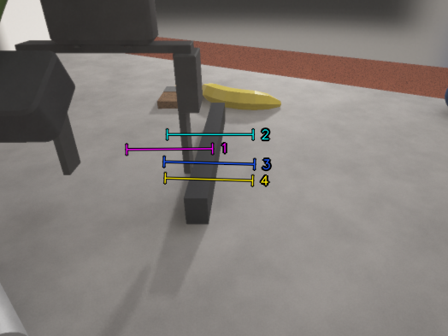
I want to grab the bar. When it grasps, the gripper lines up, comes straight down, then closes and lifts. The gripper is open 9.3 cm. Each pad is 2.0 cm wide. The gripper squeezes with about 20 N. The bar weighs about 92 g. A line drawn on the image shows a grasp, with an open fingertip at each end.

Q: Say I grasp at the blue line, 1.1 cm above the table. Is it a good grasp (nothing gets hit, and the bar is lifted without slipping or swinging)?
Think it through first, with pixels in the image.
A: Open fingertips: [164, 161] and [254, 164]
Way in: clear.
The fingers overlap it by 1.5 cm from their tips.
Width at the pads: 1.8 cm
Once gripped, the pads press on it head-on.
Weight: about 92 g
Center of mass: [210, 147], 2.8 cm horizontally from the middle of where it's gripped
The pads can hold that.
Answer: Yes
